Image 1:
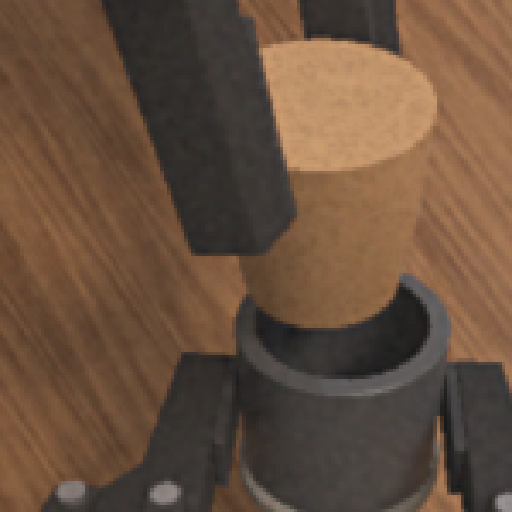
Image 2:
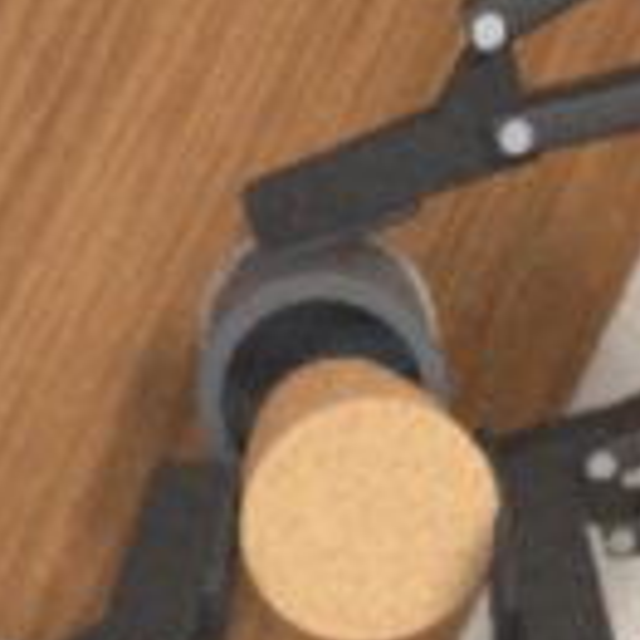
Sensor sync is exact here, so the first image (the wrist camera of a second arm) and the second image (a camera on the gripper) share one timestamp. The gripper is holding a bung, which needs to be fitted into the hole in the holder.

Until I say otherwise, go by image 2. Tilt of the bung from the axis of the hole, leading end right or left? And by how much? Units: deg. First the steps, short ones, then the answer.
Leading end at (341, 445)
30 mm back along its center line: (369, 518)
If it were straight, that would be at (349, 524)
The difference has a component of 20.4 px right
At about 7.42 px/mm, that's 20.4 / 7.42 = 2.7 mm
Its rear end leans asin(2.7 / 30) = 5° that way, so its leading end points left
Answer: 5° left

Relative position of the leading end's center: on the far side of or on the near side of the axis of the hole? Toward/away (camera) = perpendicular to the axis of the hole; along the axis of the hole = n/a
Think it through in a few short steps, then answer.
Image 2: leading end at (341, 445), hole at (323, 402)
Image 1: leading end at (321, 274), hole at (342, 320)
Let g be the gap along the axis, d the offset away from image 2's camera, and s the offset to the right in image 2
s ≈ 2.2 mm
In image 2 it looks 6.7 mm out along the axis: 0.32 g + 0.95 d - 0.02 s = 6.7
In image 1 it looks 7.9 mm out along the axis: 0.78 g + 0.17 d - 0.6 s = 7.9
Solving: g = 11.1 mm, d = 3.4 mm
Answer: far side
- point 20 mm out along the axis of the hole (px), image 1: (344, 226)
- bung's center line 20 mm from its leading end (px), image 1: (320, 176)
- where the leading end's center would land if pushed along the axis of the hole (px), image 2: (339, 421)
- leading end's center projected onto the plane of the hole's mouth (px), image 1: (321, 323)
